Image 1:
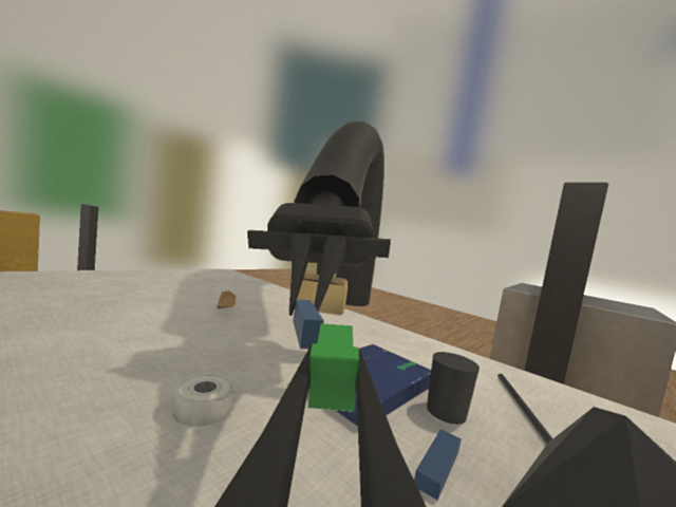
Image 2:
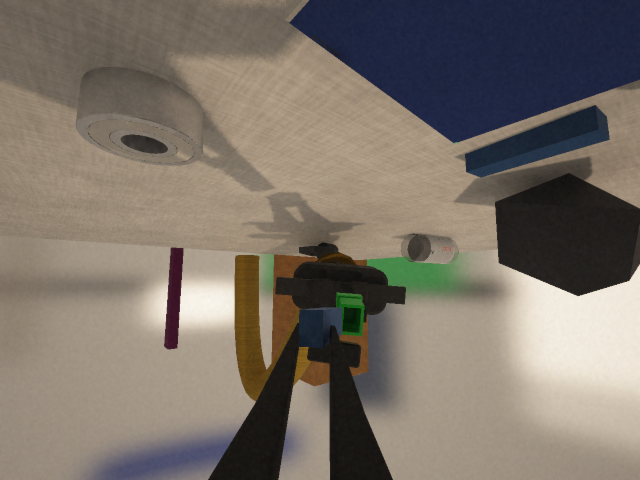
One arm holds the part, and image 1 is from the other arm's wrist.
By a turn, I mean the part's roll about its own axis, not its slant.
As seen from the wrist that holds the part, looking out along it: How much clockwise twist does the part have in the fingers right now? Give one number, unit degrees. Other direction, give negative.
-3.8
